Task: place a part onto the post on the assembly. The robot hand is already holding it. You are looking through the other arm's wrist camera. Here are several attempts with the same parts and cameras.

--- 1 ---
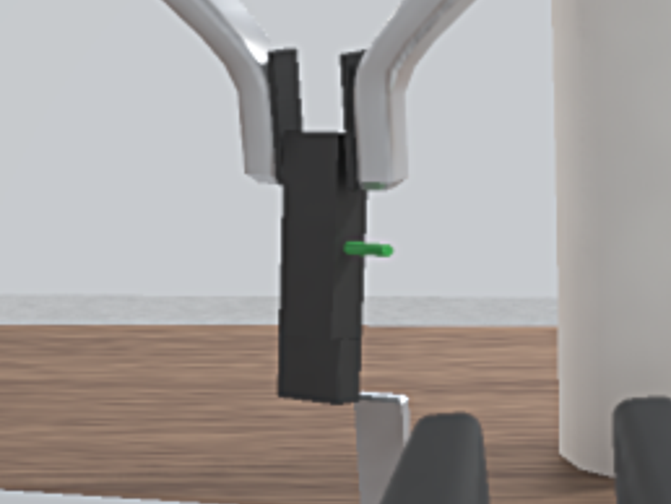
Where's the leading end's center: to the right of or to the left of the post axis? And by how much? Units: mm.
Left, 12.8 mm

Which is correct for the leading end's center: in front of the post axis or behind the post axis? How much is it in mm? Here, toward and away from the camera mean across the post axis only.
In front, 4.3 mm

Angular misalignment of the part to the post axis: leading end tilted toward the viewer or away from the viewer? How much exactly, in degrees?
Toward, 11.3°

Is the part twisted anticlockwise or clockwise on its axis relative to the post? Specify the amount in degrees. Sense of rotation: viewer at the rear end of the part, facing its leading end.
Clockwise, 11.4°
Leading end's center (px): (318, 399)

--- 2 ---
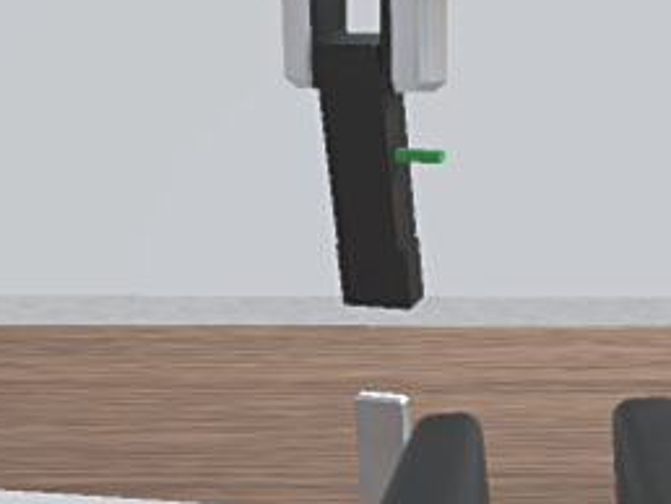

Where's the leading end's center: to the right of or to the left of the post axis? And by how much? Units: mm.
Right, 1.7 mm

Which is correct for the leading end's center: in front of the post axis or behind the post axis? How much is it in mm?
Behind, 4.0 mm

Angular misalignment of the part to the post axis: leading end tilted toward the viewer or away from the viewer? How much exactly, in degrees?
Away, 7.0°

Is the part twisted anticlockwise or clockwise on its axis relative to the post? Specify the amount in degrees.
Anticlockwise, 0.1°
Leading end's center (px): (384, 301)

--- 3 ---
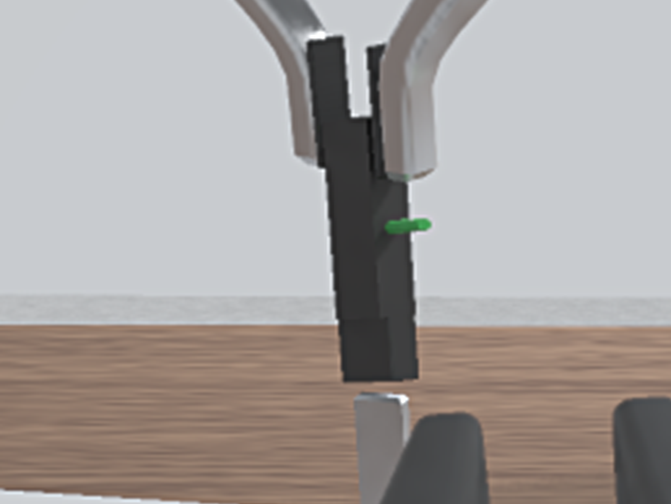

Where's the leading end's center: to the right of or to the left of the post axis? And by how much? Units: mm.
Right, 0.1 mm

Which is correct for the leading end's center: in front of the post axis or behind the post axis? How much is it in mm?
In front, 0.1 mm

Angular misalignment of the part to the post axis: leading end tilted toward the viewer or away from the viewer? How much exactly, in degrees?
Toward, 15.5°

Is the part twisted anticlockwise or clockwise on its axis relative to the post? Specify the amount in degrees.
Clockwise, 21.8°
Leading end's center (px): (380, 381)

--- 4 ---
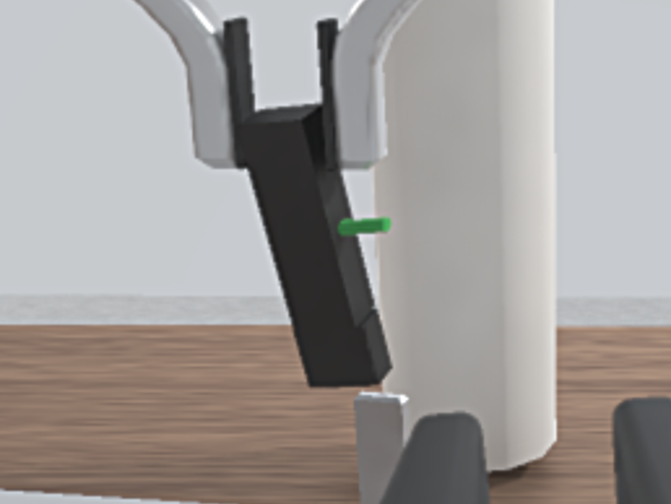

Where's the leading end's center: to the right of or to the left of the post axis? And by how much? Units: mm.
Left, 5.8 mm

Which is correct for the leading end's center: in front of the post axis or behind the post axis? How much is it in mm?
In front, 12.4 mm

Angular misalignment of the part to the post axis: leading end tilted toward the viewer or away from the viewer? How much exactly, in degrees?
Away, 5.8°

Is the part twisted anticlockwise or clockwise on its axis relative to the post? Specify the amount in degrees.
Anticlockwise, 1.0°
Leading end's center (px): (351, 378)
